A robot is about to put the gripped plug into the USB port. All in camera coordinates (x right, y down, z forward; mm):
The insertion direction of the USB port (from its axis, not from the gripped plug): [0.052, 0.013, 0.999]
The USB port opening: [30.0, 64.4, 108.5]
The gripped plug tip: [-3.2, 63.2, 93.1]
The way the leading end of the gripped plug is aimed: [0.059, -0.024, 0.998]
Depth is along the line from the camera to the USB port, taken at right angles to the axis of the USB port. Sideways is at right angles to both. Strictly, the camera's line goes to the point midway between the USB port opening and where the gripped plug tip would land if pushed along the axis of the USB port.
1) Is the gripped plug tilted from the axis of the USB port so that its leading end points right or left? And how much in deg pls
Right, 0.7°
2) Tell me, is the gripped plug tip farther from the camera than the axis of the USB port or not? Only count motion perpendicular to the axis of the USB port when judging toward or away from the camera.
No
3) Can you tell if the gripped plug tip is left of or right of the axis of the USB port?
Left
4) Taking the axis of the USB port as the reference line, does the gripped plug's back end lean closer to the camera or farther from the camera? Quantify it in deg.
Farther, 2.0°
